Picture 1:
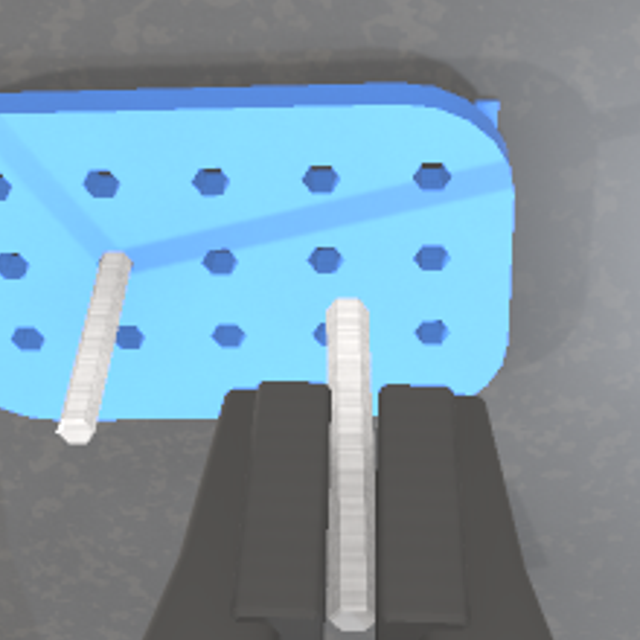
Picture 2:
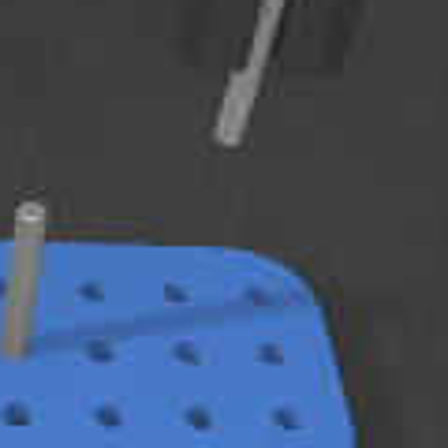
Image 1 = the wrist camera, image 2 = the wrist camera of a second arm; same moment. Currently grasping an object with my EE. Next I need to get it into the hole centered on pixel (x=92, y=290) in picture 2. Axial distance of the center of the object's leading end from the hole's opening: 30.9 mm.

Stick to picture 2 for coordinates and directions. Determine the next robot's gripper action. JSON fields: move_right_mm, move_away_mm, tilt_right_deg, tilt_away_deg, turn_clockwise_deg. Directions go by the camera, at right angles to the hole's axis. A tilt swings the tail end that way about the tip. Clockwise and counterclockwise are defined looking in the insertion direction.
{"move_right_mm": -16.6, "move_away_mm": -10.3, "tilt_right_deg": -3, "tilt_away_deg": 6, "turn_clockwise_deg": -3}
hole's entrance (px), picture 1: (211, 182)
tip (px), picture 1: (347, 307)
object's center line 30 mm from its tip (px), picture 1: (352, 554)
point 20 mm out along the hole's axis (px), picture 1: (195, 281)
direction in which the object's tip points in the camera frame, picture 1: [0.00, -0.64, 0.76]
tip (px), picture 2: (227, 137)
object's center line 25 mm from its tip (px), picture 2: (263, 24)
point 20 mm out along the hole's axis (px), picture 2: (109, 204)
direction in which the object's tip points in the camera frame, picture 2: [-0.06, 0.62, 0.78]
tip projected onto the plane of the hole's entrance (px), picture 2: (193, 272)
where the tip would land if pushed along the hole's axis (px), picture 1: (349, 146)
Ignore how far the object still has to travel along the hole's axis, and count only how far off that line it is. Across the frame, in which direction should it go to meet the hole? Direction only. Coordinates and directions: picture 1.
left
